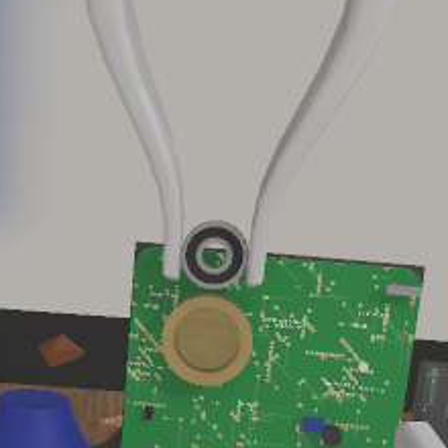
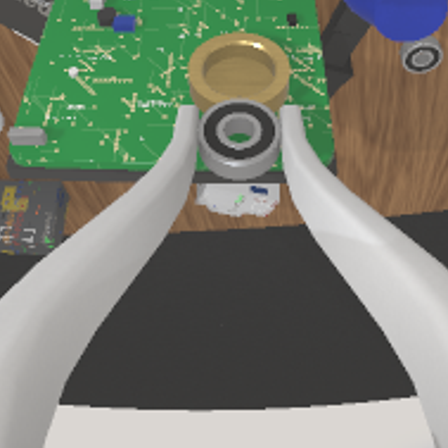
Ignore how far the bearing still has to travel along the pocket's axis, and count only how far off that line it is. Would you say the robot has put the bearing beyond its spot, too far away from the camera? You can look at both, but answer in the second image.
No
